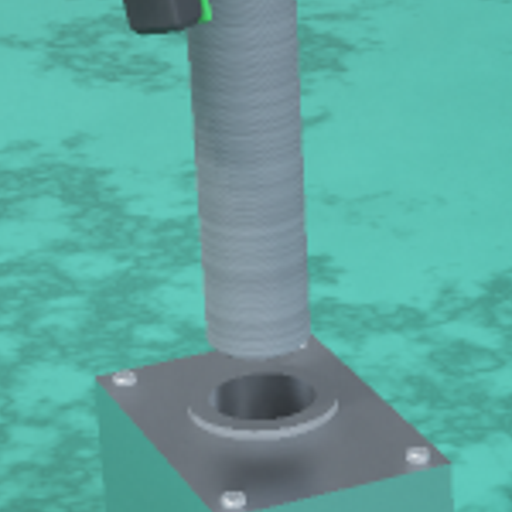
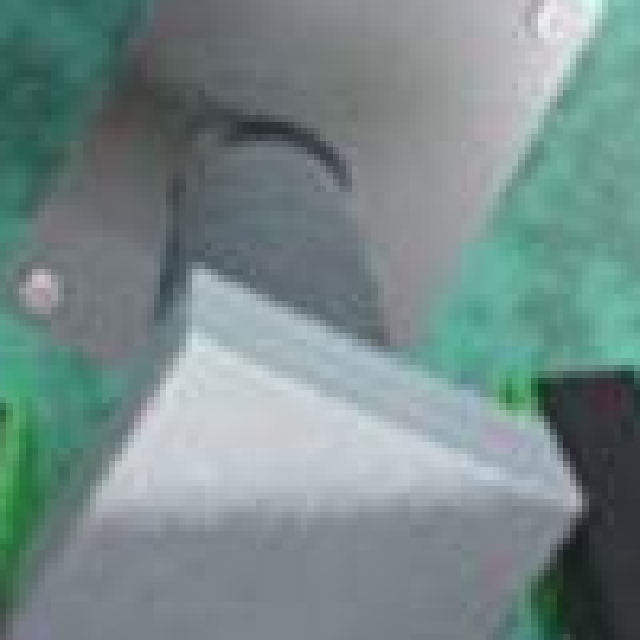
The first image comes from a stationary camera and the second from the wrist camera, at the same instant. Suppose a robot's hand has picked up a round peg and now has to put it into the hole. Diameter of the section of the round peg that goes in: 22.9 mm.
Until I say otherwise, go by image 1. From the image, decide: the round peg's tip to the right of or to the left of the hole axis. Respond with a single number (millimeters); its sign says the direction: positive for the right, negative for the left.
-0.1

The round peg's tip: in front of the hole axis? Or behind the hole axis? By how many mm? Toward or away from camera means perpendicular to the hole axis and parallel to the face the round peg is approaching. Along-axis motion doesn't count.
0.1 mm in front
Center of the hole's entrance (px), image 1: (262, 396)
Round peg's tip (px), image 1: (259, 339)
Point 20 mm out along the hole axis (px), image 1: (258, 315)
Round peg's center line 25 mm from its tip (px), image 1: (253, 234)
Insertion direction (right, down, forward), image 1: [0.02, 0.87, 0.48]
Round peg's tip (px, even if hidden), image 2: (262, 227)
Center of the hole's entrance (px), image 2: (259, 201)
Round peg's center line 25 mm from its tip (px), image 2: (265, 281)
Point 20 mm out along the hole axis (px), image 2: (261, 238)
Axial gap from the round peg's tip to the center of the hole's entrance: 14.1 mm
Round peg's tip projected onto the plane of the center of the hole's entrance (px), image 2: (261, 201)
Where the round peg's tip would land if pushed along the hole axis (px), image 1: (262, 396)
